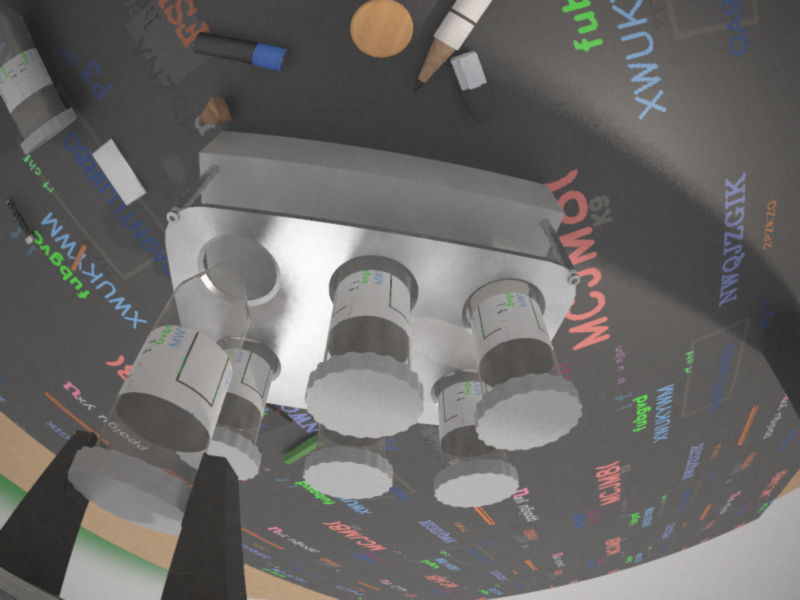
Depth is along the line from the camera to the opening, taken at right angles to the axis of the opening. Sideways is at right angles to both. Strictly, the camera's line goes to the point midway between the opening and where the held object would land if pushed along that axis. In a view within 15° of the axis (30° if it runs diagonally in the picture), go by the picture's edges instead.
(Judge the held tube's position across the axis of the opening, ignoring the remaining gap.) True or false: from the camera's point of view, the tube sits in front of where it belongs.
True
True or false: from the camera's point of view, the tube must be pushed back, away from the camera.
True
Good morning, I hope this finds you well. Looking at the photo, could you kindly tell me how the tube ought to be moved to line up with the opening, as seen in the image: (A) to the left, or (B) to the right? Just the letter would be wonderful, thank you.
B
